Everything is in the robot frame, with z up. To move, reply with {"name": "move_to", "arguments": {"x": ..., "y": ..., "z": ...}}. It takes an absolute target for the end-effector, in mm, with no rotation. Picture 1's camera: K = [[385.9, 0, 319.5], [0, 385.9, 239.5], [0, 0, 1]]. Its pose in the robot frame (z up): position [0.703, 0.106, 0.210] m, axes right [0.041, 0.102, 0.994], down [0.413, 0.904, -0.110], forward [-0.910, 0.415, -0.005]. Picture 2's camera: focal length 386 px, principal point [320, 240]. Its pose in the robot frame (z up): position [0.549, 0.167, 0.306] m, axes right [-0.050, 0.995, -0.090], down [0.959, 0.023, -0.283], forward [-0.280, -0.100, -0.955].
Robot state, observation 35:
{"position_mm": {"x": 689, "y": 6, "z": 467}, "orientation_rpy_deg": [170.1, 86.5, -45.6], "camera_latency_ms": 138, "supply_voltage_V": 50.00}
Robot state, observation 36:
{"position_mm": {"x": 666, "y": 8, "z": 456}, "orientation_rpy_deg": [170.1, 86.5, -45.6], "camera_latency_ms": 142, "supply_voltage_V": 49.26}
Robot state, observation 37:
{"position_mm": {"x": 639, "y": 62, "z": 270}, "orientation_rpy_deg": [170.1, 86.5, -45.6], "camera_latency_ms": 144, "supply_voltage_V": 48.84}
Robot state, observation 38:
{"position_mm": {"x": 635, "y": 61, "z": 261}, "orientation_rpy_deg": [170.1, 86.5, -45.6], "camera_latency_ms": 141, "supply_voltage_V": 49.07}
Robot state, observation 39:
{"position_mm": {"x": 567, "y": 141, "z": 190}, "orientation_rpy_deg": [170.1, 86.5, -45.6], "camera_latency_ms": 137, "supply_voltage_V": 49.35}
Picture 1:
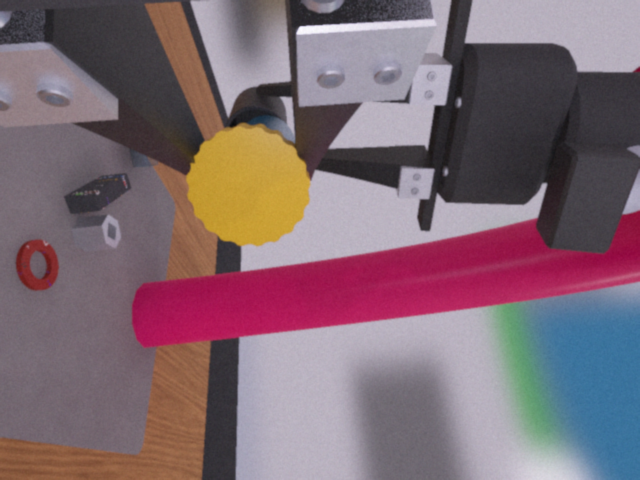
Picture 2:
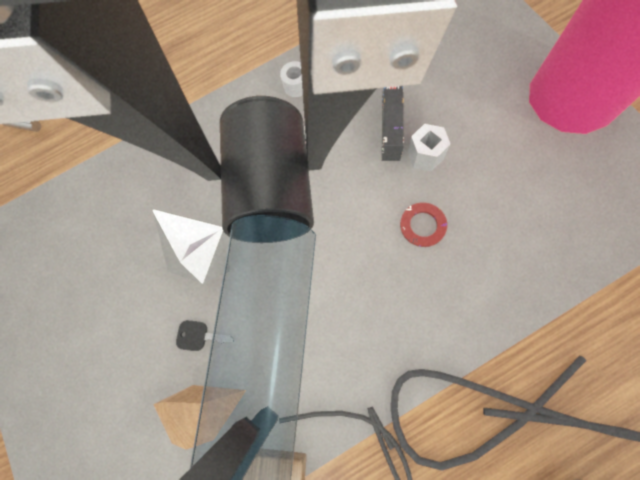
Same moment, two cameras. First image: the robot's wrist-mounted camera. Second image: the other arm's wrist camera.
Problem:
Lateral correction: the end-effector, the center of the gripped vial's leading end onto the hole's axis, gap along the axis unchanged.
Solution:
{"name": "move_to", "arguments": {"x": 568, "y": 138, "z": 185}}
